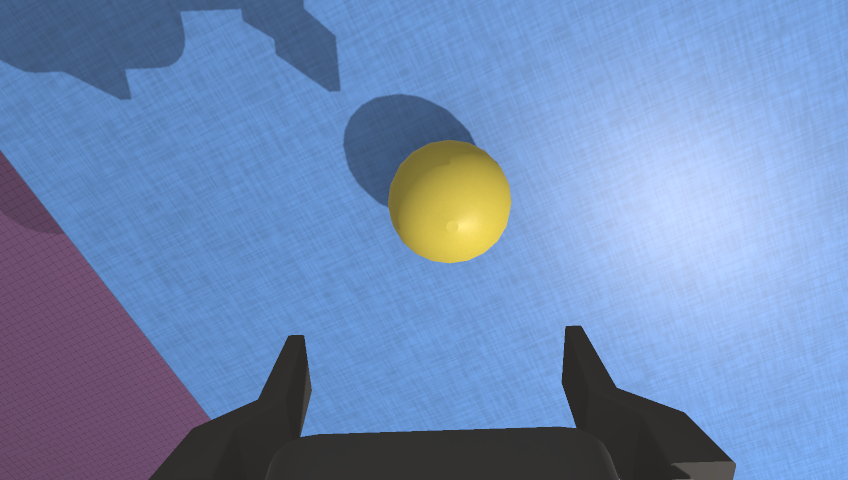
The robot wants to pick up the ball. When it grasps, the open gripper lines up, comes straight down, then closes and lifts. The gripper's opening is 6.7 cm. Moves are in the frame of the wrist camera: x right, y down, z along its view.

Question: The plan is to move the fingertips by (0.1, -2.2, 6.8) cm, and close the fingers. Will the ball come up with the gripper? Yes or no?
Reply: No
